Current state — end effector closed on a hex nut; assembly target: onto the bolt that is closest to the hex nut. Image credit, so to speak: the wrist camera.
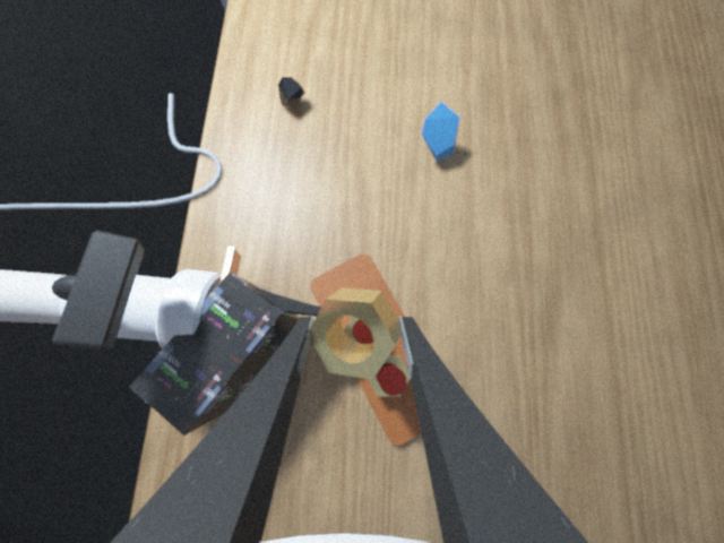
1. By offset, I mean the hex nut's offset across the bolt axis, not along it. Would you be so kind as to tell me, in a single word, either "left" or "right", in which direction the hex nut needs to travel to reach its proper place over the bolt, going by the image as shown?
right
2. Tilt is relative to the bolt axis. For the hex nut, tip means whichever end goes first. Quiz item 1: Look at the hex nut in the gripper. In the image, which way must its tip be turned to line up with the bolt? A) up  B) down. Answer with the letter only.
B
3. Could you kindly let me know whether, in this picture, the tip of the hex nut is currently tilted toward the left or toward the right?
The tip is tilted toward the right.
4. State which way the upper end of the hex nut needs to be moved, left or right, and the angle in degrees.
Right, 18.0 degrees
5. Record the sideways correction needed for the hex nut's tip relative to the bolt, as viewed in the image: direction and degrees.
Left, 18.0°
